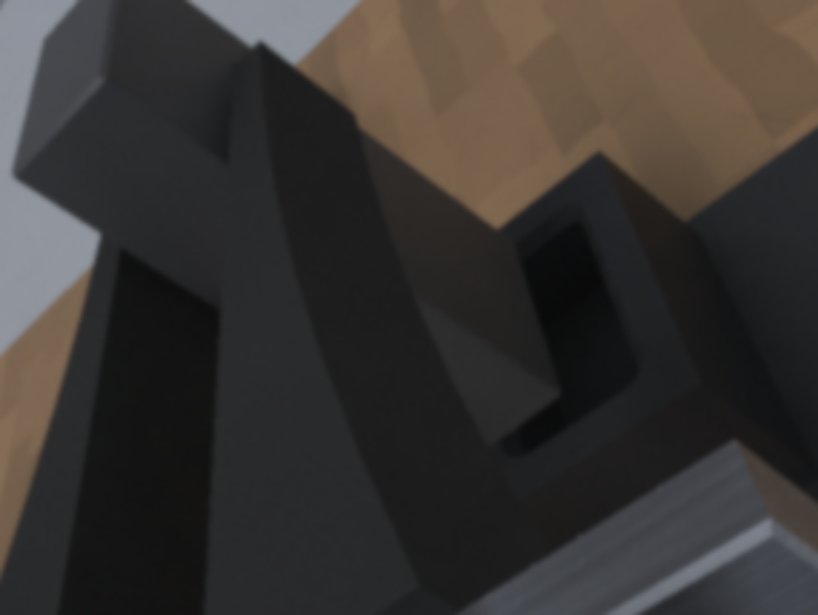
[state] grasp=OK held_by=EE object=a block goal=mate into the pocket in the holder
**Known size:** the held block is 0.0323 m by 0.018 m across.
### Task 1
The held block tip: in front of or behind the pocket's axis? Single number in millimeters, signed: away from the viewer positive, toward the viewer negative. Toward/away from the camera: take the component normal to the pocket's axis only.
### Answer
-3
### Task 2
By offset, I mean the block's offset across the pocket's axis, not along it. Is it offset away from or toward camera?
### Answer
Toward
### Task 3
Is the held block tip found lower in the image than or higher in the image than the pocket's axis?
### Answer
Lower
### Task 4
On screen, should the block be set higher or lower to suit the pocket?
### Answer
higher
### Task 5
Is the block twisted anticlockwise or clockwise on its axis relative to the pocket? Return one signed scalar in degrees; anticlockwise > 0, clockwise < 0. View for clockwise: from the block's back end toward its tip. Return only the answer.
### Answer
+1
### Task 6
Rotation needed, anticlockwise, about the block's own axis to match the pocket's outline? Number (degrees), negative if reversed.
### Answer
-1
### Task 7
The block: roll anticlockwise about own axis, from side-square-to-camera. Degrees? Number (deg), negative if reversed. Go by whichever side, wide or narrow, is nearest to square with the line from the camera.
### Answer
-28
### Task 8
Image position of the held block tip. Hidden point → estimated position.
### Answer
(490, 348)
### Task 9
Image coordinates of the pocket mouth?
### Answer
(545, 323)
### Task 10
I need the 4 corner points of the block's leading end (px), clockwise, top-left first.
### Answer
(433, 309), (512, 245), (560, 395), (466, 463)
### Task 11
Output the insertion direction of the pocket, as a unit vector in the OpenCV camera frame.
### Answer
[0.76, 0.56, 0.34]
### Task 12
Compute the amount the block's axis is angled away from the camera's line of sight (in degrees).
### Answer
54
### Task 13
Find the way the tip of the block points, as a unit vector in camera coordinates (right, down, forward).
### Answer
[0.77, 0.54, 0.34]
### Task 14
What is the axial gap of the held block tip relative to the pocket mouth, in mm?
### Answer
7
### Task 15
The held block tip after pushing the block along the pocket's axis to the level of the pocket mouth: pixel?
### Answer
(524, 373)
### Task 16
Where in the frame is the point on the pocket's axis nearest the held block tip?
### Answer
(511, 298)
